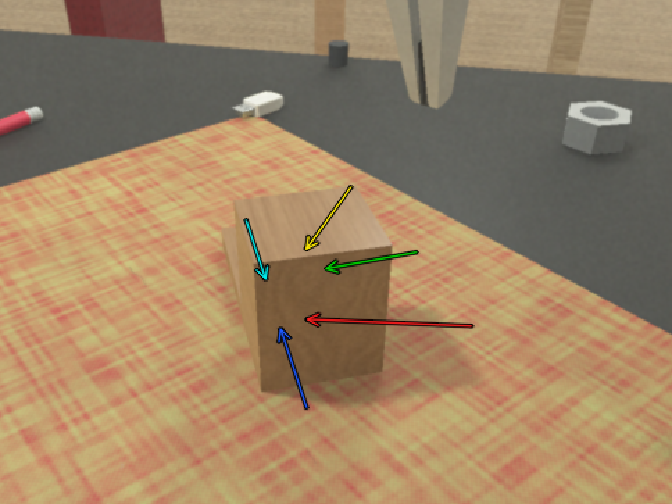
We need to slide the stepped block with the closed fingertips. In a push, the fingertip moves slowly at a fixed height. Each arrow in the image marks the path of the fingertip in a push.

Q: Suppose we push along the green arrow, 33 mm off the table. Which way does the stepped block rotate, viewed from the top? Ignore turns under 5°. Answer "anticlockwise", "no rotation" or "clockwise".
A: no rotation
